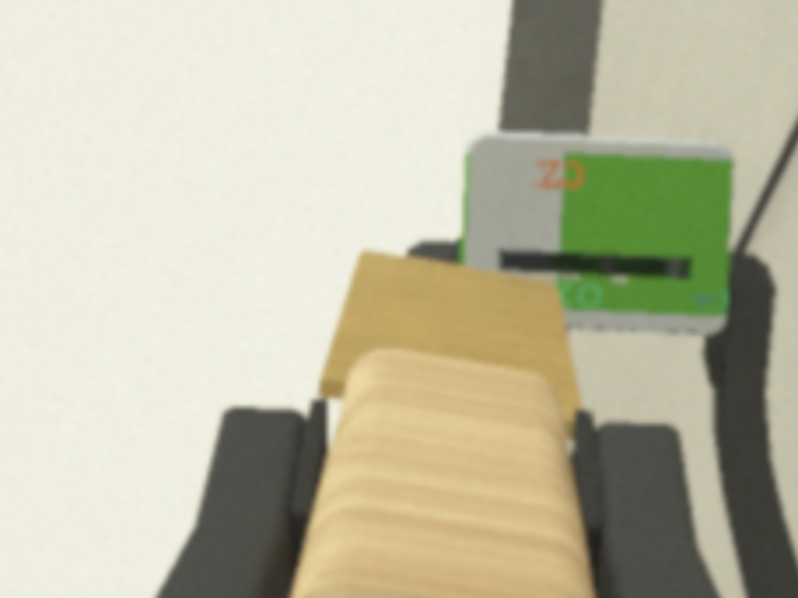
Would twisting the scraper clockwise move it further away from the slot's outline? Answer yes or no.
Yes

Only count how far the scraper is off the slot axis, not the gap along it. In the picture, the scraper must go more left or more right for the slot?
More right

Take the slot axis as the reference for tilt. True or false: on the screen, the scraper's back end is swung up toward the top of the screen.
False

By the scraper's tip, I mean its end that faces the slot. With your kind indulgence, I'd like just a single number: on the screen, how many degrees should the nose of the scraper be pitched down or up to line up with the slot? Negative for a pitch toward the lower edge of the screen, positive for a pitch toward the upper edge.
-11°

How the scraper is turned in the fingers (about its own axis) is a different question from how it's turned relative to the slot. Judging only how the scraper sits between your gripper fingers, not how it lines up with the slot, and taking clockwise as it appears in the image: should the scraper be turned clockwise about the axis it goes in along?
No

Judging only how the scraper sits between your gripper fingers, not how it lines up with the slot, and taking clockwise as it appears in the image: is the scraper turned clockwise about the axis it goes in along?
Yes

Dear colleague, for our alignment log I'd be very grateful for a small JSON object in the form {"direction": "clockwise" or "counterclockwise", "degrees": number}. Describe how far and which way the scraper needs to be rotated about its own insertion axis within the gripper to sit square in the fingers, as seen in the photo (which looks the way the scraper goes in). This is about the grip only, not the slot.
{"direction": "counterclockwise", "degrees": 8}
